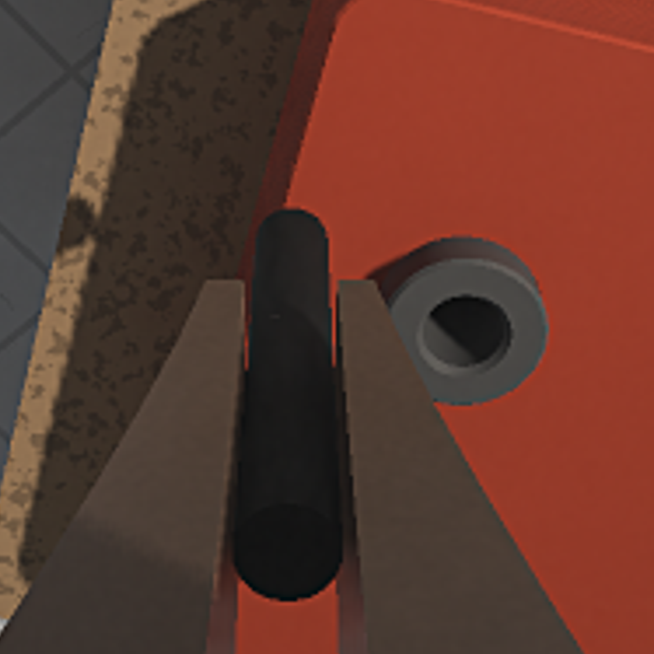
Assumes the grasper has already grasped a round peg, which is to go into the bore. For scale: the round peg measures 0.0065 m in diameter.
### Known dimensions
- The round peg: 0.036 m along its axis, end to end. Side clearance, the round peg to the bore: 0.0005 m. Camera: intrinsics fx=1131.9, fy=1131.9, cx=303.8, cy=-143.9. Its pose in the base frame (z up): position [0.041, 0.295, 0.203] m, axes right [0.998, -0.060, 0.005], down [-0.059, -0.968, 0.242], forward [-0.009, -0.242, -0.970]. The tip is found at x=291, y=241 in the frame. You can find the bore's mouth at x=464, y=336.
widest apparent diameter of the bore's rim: 82 px
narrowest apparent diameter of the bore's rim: 70 px
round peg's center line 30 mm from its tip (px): x=288, y=480
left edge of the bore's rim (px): x=423, y=340
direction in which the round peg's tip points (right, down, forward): [0.00, -0.17, 0.99]
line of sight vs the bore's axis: 37.7°
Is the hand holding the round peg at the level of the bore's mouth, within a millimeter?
yes
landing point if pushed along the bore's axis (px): x=291, y=235
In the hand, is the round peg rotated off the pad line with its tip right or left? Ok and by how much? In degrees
right, 0.2°
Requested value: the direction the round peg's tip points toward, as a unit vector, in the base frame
[0.00, -0.07, -1.00]
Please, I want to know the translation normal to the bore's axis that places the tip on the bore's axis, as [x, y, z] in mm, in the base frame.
[15.3, -11.4, 0.0]
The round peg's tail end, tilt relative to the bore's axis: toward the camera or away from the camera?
toward
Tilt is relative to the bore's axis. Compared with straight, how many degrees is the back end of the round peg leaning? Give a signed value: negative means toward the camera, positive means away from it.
-4.2°
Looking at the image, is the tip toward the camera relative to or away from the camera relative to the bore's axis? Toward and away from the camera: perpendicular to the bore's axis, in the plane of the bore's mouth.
toward
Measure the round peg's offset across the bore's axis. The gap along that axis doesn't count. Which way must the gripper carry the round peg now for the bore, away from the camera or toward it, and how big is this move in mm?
Away from the camera, 12 mm.
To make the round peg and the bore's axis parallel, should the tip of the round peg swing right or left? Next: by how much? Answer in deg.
right, 0.4°
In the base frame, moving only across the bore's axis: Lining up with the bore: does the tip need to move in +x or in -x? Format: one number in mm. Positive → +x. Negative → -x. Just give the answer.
15
